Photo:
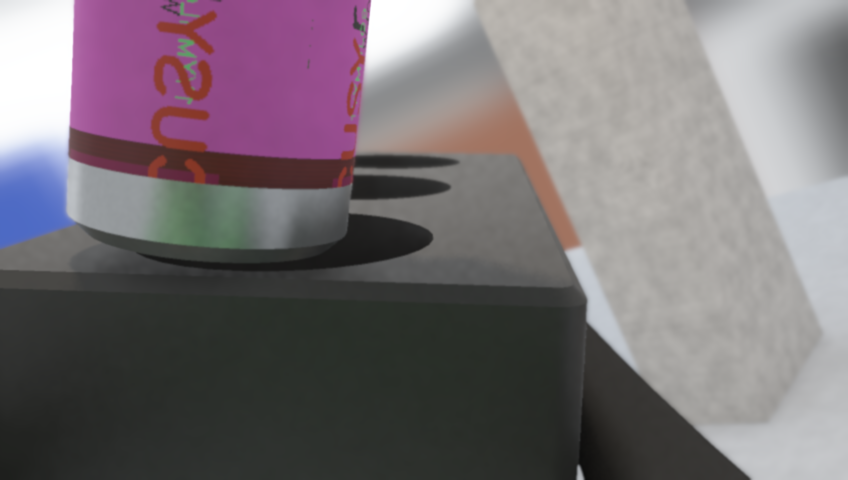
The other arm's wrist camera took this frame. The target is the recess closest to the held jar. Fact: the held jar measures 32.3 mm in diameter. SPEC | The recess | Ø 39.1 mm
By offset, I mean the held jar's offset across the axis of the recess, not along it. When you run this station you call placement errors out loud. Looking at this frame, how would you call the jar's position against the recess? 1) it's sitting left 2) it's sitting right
1
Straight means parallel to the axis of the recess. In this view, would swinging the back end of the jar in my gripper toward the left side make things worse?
No
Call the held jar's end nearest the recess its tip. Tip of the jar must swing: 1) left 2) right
2
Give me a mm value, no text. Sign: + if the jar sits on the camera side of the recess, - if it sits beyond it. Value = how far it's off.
6.5
